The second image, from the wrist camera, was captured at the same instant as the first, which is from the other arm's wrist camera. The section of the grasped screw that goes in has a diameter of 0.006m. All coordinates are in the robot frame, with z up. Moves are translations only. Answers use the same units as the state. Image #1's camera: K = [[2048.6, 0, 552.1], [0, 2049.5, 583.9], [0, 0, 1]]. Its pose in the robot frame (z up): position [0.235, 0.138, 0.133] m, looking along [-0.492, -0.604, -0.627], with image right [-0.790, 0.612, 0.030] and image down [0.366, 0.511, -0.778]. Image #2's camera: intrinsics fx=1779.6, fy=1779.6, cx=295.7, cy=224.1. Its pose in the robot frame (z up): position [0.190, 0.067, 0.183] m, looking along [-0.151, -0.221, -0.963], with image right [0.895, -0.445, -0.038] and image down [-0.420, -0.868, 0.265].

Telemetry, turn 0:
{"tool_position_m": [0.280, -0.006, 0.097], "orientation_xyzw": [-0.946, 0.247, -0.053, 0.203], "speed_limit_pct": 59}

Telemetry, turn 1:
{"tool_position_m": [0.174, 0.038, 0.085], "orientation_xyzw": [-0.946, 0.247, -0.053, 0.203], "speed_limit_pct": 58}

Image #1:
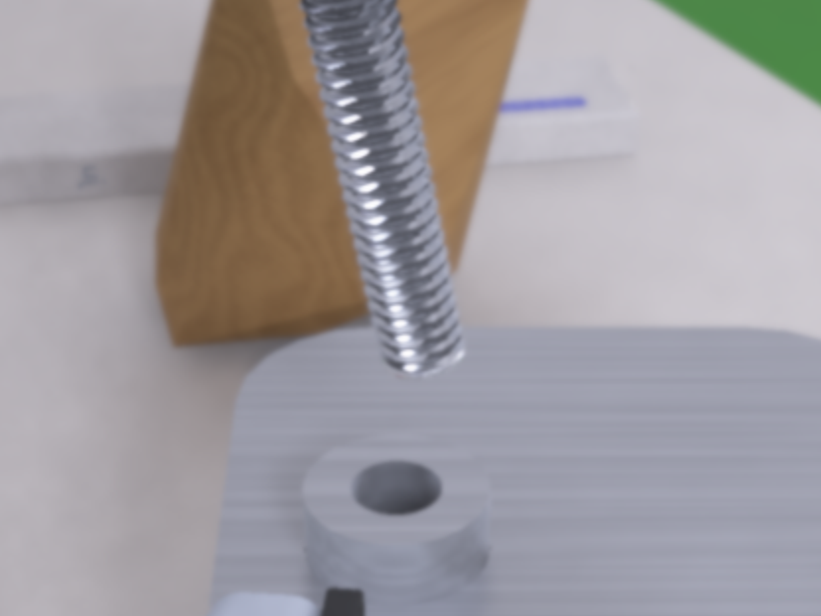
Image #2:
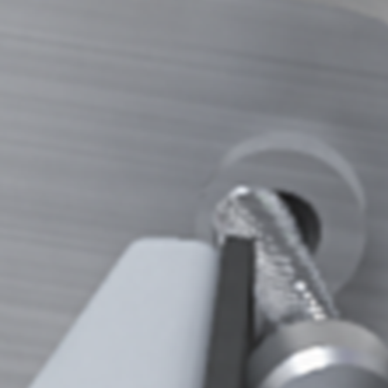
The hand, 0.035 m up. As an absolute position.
[0.174, 0.038, 0.120]

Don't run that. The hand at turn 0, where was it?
[0.280, -0.006, 0.097]

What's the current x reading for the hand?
0.174 m

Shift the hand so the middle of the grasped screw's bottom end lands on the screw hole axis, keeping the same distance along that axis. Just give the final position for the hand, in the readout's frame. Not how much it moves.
[0.173, 0.033, 0.085]
